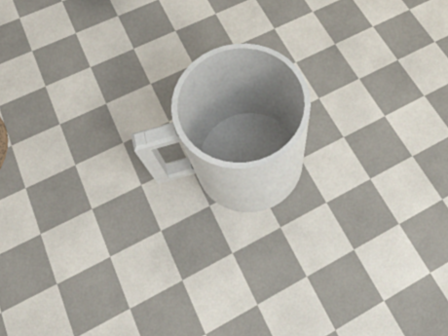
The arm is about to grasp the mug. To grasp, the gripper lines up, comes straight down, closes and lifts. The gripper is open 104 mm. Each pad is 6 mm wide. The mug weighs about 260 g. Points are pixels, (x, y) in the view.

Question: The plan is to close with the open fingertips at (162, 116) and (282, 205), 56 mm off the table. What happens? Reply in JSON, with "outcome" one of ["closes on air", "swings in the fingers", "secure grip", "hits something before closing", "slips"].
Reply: {"outcome": "secure grip"}
